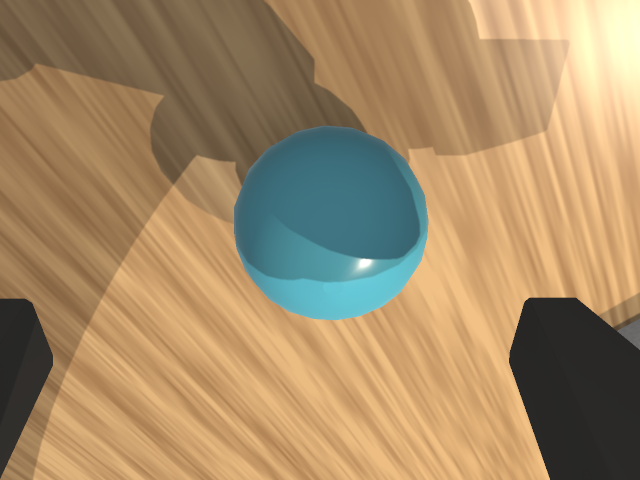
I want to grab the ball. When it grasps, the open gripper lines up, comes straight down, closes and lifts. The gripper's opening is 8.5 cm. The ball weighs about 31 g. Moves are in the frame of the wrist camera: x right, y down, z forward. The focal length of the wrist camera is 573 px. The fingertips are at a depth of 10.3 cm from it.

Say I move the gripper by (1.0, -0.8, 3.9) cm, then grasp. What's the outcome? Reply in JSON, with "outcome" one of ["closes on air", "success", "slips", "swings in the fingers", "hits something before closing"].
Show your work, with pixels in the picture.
Open fingertips: (160, 270) and (502, 270)
Their height above the table: 2.7 cm
Way in: clear.
The fingers overlap it by 1.9 cm from their tips.
Width at the pads: 4.3 cm
Once gripped, the pads press on it about 15° from head-on.
Weight: about 31 g
Center of mass: (330, 223), 1.1 cm horizontally from the middle of where it's gripped
The pads can hold that.
Answer: {"outcome": "success"}

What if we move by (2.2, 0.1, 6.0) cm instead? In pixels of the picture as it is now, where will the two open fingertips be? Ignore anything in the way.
(221, 299) and (519, 298)
